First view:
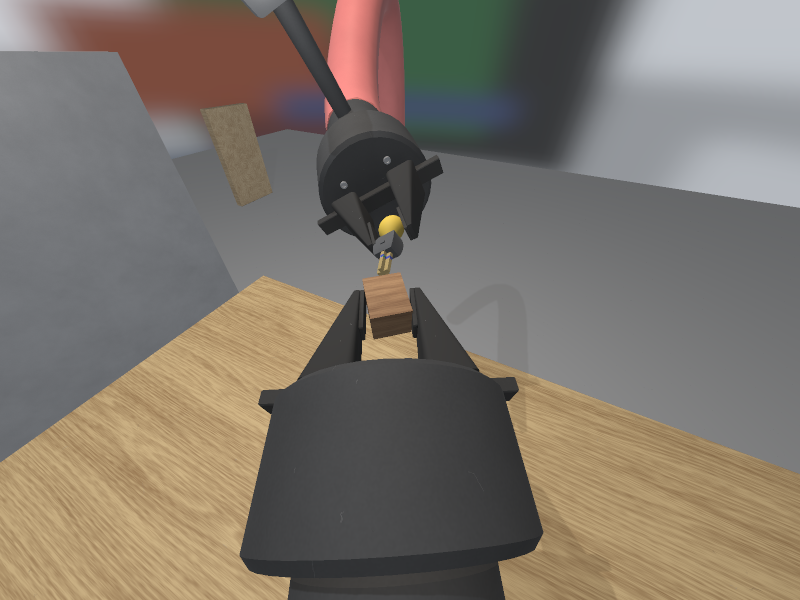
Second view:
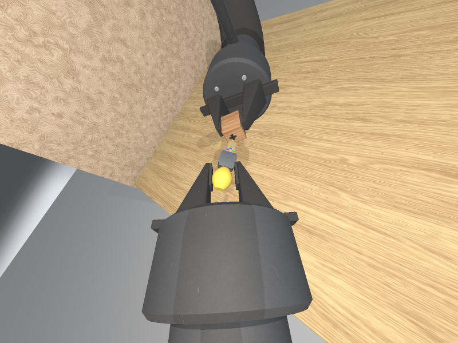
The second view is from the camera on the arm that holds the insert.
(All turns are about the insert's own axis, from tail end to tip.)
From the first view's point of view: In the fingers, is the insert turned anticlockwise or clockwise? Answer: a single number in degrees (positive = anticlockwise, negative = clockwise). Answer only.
10
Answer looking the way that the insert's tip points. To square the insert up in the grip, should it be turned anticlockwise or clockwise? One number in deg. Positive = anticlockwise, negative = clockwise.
10
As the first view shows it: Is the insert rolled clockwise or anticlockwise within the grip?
Anticlockwise
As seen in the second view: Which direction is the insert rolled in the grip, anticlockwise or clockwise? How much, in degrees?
10 deg clockwise
